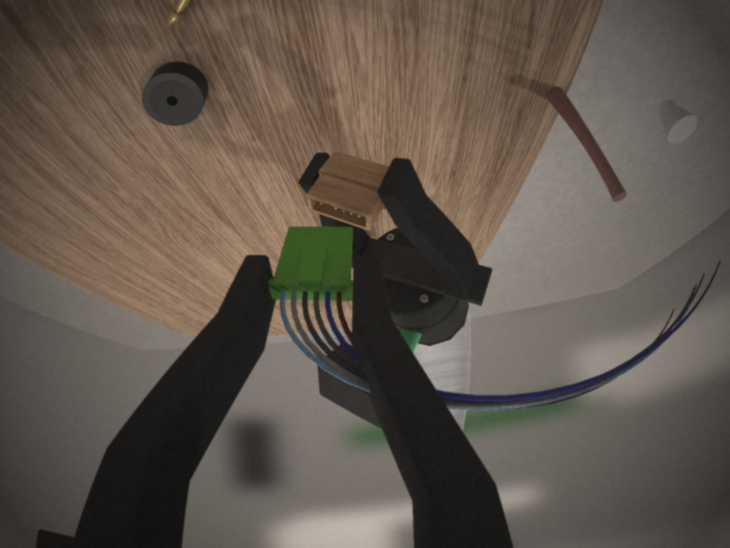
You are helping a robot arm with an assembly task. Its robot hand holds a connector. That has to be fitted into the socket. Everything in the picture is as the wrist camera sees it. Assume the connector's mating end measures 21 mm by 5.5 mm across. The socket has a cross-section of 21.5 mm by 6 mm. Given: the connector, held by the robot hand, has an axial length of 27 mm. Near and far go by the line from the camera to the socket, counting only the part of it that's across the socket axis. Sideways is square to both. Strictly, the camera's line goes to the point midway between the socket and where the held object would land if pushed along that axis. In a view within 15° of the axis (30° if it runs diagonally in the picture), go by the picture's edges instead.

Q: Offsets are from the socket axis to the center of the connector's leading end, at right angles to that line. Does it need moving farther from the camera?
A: Yes.
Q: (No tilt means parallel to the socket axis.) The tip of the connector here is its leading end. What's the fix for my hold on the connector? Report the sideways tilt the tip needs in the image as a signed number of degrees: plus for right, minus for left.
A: 13°
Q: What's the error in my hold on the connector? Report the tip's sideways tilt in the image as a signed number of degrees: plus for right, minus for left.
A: -13°
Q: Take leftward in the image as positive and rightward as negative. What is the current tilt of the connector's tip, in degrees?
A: 13°
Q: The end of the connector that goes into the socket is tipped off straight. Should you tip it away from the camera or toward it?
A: toward
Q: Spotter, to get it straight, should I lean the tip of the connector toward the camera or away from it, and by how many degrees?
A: Toward the camera, 27°
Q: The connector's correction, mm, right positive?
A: 1.3 mm
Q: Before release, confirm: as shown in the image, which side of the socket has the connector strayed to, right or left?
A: Left
